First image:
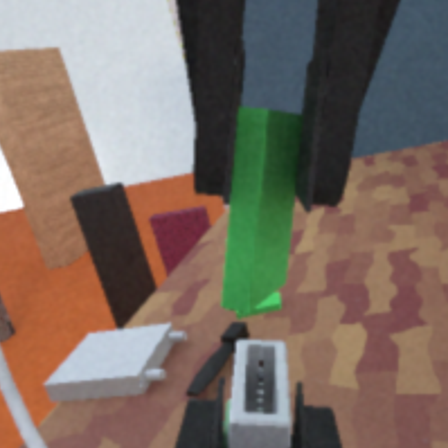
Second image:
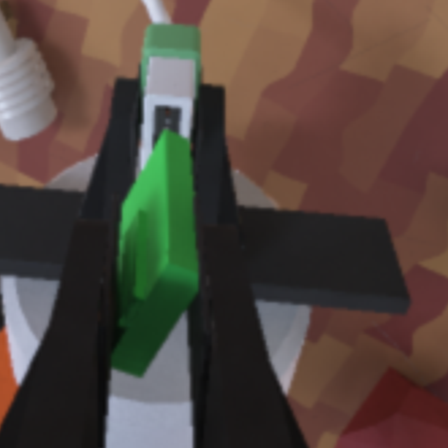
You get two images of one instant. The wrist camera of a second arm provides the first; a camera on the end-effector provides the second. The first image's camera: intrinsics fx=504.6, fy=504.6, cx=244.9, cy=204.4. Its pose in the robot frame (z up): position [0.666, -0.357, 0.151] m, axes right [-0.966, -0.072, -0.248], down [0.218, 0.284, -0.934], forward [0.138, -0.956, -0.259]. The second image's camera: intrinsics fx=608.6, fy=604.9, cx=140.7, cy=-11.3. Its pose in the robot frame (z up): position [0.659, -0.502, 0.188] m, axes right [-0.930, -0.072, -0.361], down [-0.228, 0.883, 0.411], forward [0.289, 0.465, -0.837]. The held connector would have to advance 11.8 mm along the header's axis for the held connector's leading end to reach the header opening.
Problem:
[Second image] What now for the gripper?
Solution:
Tilt the held connector's tail end 3 degrees to the left and 7 degrees away from the viewer, pivoting on its tip. Turn it 22 degrees anticlockwise, as seen from its tail end. Shift the held connector 1 mm to the right and 4 mm away from the viewer. Then guide it straight in.

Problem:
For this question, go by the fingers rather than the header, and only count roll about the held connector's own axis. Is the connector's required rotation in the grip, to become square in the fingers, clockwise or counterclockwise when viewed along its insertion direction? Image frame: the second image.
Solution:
Counterclockwise

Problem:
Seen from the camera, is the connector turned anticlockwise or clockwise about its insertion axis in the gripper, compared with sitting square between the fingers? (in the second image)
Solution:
Clockwise

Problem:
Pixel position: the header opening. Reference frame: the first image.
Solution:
(261, 375)

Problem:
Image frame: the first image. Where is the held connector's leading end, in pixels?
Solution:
(256, 295)

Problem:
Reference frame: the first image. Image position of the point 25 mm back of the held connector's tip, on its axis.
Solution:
(271, 137)

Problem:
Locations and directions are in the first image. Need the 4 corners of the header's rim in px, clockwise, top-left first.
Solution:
(247, 344), (275, 345), (278, 414), (242, 412)

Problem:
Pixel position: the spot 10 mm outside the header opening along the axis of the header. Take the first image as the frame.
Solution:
(264, 319)

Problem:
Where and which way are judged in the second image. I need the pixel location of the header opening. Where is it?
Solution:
(165, 143)

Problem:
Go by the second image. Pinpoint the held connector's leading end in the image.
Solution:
(155, 172)

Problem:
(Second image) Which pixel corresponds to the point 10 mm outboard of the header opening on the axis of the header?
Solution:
(163, 183)

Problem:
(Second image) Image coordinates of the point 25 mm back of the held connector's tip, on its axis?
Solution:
(154, 296)

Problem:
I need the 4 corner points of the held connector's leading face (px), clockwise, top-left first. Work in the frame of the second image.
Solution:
(164, 127), (190, 137), (146, 214), (122, 205)

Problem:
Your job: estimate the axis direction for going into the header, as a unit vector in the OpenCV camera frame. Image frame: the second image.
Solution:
[0.08, -0.46, 0.88]

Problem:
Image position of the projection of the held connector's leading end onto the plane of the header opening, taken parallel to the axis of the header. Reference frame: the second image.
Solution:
(159, 125)

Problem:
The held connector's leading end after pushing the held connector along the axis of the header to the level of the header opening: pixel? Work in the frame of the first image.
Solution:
(252, 360)

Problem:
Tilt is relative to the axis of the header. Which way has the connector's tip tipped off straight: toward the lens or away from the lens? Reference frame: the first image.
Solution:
Toward the lens, by 7°.
